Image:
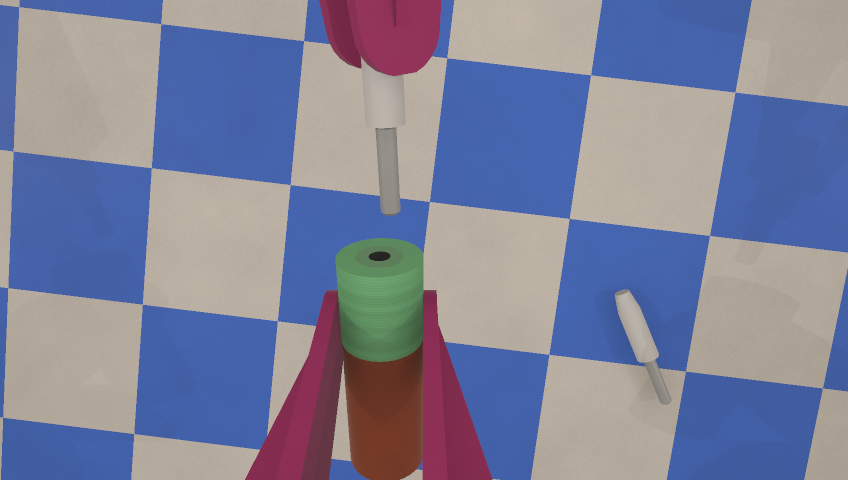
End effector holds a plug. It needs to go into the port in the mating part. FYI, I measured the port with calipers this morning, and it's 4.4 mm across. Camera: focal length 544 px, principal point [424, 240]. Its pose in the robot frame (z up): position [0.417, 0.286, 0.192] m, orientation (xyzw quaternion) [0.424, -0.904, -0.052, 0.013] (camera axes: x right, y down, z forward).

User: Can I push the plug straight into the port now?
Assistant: No. Swing the plug's tail end 3° toward the camera, pivoting on its tip. Shift the plug 3 mm left and 6 mm toward the camera. Then push it straight in.
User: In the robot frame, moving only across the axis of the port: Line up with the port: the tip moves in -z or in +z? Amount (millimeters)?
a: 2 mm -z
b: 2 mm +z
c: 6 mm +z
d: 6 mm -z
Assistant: c
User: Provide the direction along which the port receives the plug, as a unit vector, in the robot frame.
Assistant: [-0.72, 0.61, -0.32]
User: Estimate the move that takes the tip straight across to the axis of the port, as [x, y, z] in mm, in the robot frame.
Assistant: [-0.4, 2.8, 6.2]
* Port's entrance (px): [379, 256]
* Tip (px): [390, 213]
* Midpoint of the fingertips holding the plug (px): [385, 70]
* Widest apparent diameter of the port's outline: 22 px
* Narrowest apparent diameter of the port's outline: 10 px
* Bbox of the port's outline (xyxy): [368, 251, 390, 261]
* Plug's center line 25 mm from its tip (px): [383, 86]
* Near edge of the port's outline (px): [379, 261]
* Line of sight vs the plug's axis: 71°
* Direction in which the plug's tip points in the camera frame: [0.03, 0.93, 0.38]
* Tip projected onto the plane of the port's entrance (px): [391, 242]
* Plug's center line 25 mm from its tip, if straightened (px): [387, 87]
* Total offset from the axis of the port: 7 mm
